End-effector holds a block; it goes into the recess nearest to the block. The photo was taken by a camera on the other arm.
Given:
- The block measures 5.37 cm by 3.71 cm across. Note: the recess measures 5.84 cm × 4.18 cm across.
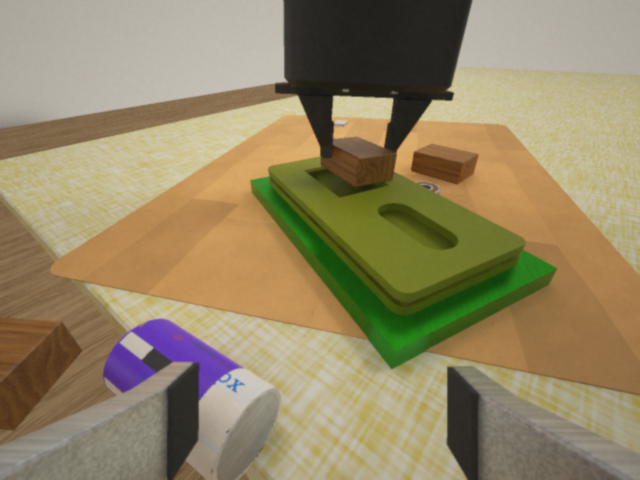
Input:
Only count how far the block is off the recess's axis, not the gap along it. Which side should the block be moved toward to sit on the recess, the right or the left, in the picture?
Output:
left
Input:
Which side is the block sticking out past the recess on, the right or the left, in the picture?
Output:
right
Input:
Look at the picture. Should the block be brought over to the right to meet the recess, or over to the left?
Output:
left
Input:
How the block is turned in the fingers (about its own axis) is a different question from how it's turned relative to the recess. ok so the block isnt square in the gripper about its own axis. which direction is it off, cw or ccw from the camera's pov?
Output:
ccw
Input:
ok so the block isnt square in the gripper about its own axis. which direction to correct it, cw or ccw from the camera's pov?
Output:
cw
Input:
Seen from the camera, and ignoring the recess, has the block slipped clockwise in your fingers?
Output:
No
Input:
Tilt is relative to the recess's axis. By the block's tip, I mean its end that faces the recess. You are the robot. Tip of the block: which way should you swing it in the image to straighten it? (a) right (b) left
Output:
a
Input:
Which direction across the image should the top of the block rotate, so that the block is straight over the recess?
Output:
Left
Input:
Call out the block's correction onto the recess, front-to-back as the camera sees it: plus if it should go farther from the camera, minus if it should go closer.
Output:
-6.6 mm
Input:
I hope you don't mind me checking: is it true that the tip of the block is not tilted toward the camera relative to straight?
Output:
No
